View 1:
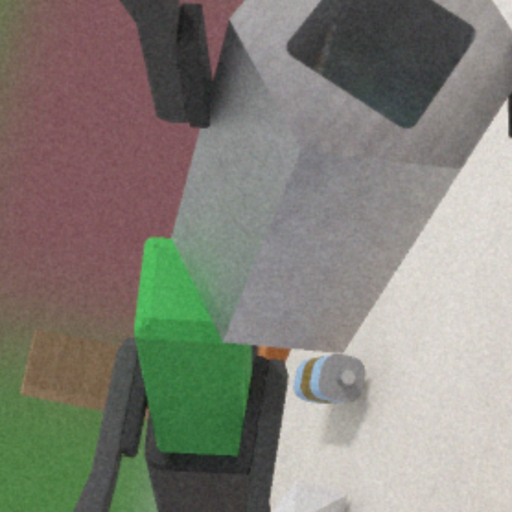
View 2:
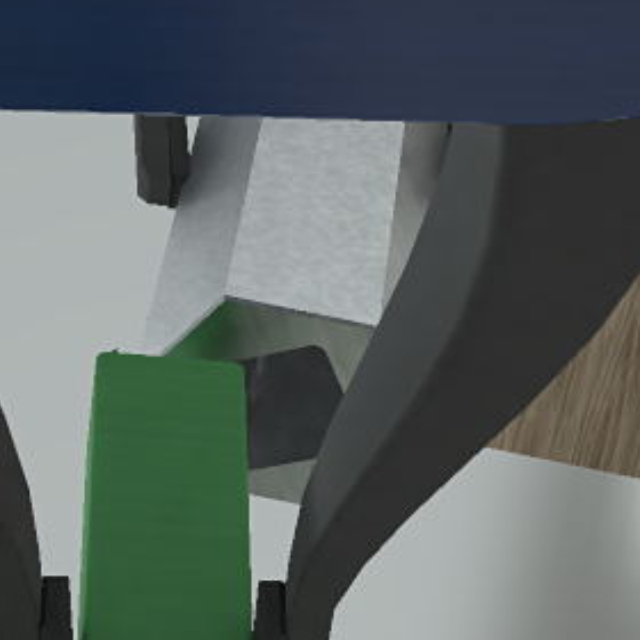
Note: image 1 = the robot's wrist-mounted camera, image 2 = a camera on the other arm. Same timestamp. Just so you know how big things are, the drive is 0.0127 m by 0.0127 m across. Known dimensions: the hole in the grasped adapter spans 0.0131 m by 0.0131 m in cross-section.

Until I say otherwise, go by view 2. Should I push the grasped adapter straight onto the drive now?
Not yet. Swing the grasped adapter's tail end 9 degrees left, pivoting on its leading end. Twist it 29 degrees counterclockwise, as seen from its tail end. Shift the grasped adapter 10.2 mm left and 4.9 mm towards the camera. Then slide it straight on.
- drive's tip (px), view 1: [192, 283]
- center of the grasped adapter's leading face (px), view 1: [287, 251]
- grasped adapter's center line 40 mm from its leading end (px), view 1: [364, 82]
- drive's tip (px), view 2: [163, 397]
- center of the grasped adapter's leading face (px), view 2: [277, 411]
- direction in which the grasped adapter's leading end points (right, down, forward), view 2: [-0.16, 0.77, -0.62]
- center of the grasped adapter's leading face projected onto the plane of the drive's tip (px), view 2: [278, 434]
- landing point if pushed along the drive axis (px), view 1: [287, 262]
